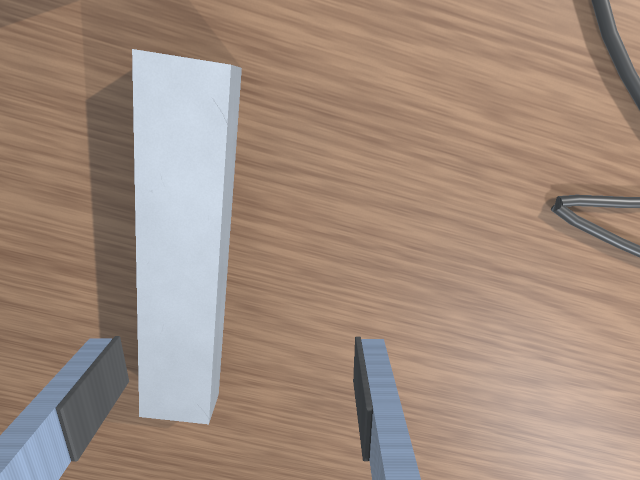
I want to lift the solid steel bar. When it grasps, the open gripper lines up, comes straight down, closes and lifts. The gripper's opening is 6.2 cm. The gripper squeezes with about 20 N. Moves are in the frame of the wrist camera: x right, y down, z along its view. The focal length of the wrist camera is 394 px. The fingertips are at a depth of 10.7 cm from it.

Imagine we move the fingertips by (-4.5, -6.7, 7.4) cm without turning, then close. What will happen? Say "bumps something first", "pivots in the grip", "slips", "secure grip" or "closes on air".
pivots in the grip

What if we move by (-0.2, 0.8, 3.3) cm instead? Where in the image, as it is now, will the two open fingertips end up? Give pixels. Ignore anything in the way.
(165, 352) and (340, 352)

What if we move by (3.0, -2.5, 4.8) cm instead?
(262, 259) and (420, 259)

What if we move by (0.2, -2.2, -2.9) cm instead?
(62, 294) and (377, 294)

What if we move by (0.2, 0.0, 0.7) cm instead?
(143, 351) and (357, 351)
